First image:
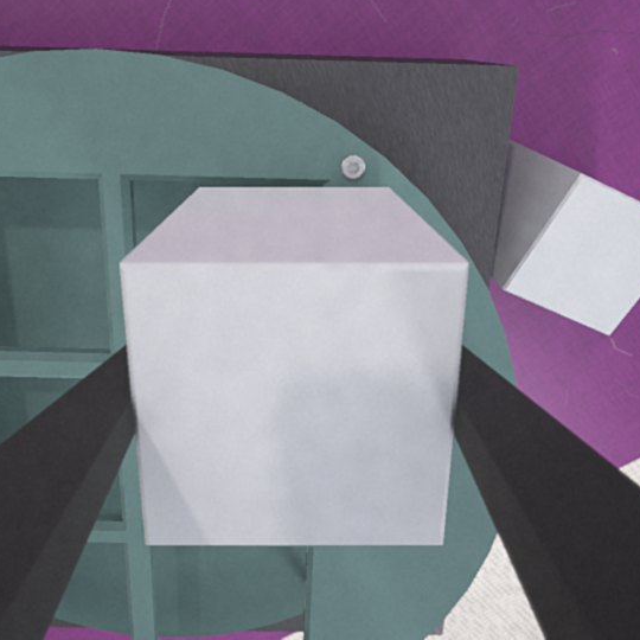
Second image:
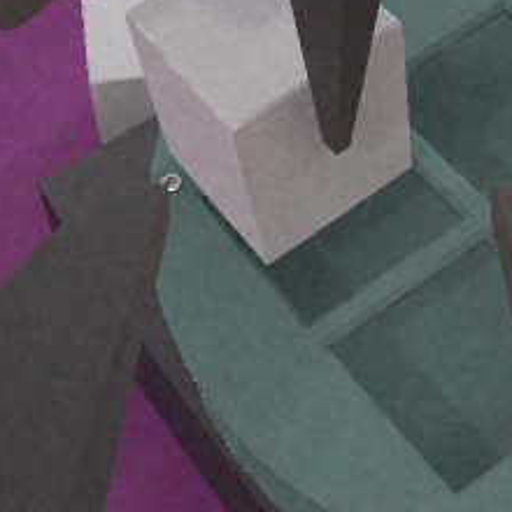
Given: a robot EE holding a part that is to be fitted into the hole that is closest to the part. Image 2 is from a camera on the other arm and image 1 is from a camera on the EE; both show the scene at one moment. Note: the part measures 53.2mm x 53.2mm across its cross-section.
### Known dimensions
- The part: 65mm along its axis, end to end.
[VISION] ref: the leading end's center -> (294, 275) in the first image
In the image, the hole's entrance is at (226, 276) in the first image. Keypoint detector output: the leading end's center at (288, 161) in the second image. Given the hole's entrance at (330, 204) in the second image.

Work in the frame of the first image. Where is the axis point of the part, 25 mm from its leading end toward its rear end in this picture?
(294, 312)
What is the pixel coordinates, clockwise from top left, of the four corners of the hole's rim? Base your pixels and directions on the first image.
(127, 181), (323, 186), (315, 362), (137, 357)
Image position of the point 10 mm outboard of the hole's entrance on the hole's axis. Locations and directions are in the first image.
(221, 289)
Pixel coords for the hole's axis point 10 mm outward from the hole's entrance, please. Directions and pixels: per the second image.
(327, 185)
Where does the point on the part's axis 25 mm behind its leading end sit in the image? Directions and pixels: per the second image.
(277, 110)
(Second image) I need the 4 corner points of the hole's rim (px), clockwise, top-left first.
(202, 192), (350, 101), (464, 214), (307, 320)
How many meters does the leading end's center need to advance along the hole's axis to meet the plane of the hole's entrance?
0.001 m
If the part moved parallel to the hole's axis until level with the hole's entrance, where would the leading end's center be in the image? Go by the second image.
(288, 163)
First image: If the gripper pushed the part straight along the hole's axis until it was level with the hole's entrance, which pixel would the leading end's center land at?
(294, 274)
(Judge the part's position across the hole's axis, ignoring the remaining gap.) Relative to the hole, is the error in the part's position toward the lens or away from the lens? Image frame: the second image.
Away from the lens
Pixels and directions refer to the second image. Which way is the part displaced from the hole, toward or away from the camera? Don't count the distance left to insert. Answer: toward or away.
away
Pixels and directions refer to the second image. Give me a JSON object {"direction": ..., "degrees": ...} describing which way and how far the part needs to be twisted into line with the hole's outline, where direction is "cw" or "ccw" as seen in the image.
{"direction": "cw", "degrees": 1.6}
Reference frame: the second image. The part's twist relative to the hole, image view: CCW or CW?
CCW
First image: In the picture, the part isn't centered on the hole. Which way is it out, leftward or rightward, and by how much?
Rightward, 20 mm
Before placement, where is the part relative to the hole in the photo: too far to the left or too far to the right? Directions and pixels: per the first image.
It's too far to the right.
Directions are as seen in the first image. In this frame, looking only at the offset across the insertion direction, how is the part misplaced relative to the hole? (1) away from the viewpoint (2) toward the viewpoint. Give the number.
2
